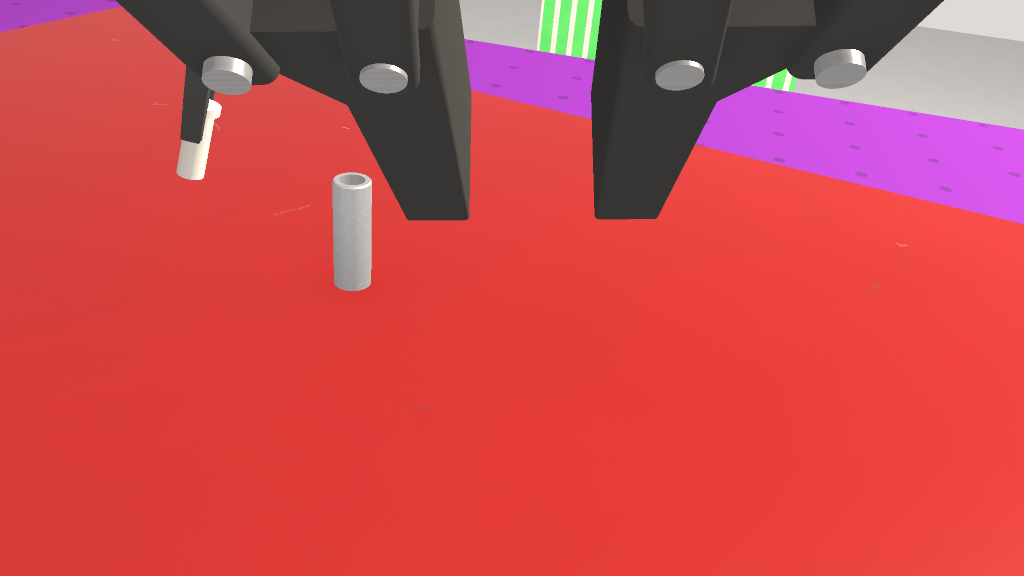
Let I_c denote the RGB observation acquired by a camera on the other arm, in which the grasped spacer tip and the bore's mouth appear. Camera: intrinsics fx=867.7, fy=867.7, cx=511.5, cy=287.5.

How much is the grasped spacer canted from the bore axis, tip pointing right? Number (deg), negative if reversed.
-13.8
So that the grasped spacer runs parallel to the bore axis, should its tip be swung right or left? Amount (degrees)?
Right, 13.8°
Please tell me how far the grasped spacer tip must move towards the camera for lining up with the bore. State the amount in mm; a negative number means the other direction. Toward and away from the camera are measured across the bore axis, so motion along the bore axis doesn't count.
0
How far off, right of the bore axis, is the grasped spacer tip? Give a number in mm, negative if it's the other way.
-40
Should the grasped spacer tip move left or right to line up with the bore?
Right
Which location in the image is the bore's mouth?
(352, 179)
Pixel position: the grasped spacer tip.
(190, 174)
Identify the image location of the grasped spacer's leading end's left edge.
(176, 171)
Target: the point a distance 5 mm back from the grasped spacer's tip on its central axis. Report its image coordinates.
(193, 156)
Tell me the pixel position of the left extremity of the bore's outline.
(338, 180)
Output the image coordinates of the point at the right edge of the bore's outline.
(365, 179)
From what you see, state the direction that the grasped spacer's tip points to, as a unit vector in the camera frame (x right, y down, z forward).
[-0.32, 0.84, 0.44]
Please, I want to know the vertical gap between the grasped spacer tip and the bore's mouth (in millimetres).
3 mm
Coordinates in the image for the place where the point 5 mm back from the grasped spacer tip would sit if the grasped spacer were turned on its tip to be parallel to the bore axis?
(188, 155)
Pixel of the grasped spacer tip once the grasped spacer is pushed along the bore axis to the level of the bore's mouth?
(191, 183)
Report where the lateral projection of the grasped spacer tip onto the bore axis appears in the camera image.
(352, 170)
